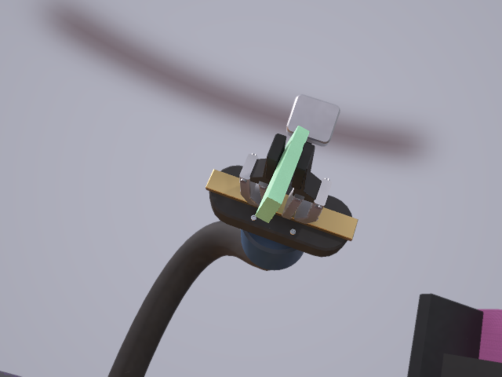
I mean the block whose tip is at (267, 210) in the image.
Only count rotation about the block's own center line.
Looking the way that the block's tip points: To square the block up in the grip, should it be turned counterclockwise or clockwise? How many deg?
clockwise, 13°
